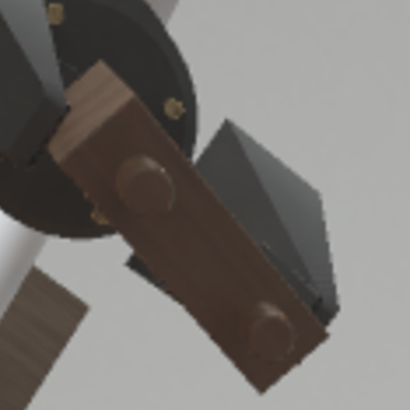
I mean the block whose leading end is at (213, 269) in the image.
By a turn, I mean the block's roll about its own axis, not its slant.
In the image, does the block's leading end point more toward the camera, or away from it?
toward

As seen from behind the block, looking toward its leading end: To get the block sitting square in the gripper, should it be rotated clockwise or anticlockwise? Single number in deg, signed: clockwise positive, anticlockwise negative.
+13.6
